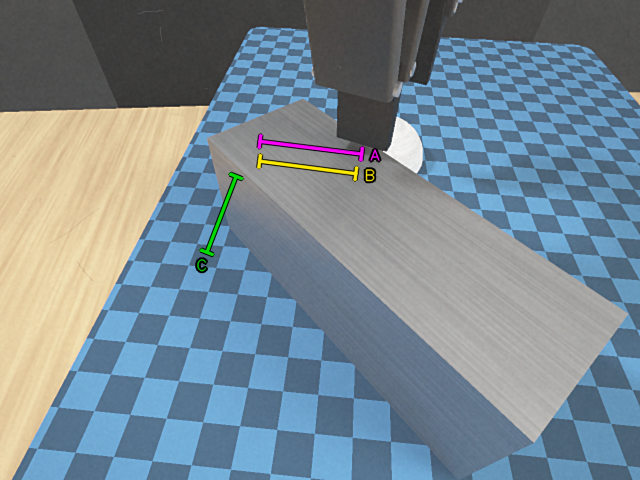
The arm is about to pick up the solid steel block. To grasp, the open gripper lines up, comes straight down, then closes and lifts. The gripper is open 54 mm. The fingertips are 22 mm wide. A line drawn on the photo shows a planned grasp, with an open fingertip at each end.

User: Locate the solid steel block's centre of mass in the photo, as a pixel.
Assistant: (367, 257)
